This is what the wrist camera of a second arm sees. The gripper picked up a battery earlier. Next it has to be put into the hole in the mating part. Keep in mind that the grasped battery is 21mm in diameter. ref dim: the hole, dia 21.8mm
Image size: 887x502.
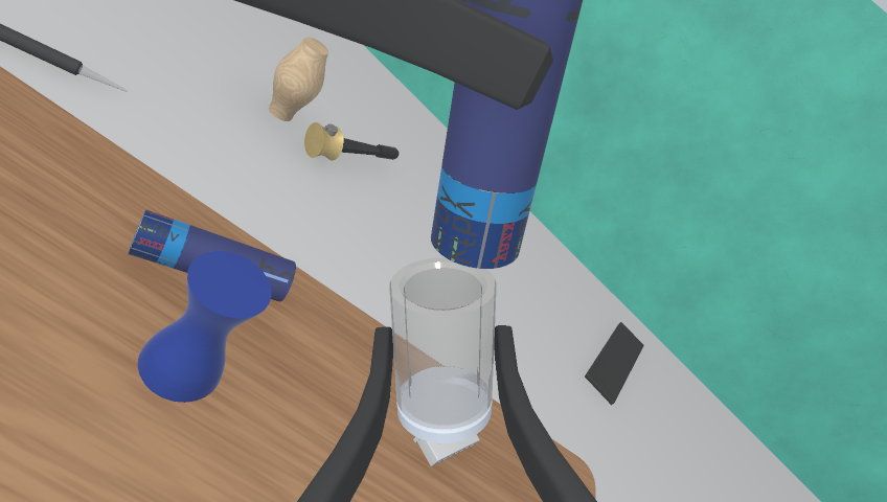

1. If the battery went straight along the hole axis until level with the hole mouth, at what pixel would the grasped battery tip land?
[473, 319]
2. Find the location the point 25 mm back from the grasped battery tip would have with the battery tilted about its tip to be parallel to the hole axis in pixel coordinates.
[476, 141]
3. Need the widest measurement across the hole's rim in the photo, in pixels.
78
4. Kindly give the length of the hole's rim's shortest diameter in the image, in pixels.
42
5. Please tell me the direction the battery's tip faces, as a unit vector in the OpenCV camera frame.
[-0.14, 0.83, 0.53]
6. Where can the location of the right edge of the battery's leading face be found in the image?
[518, 250]
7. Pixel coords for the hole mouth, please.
[442, 284]
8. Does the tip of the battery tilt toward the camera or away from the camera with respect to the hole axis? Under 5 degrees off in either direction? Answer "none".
none
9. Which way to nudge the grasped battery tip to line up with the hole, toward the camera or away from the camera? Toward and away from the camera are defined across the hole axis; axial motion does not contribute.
Away
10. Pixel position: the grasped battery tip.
[474, 244]
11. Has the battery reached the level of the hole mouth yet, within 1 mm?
No
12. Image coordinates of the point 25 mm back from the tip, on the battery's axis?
[495, 144]
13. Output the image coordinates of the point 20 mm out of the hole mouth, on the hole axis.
[442, 218]
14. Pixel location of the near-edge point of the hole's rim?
[442, 306]
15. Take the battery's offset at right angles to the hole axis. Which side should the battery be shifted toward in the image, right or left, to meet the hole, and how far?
Left, 8.1 mm
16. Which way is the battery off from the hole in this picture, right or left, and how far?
Right, 8.1 mm
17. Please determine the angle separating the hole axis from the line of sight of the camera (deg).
57.7
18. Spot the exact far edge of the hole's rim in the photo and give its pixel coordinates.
[443, 264]
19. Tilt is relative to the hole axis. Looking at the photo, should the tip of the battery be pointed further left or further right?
It should be pointed further right.
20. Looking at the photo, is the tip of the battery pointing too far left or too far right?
It's pointing too far left.
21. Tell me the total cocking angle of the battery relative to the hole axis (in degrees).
9.4
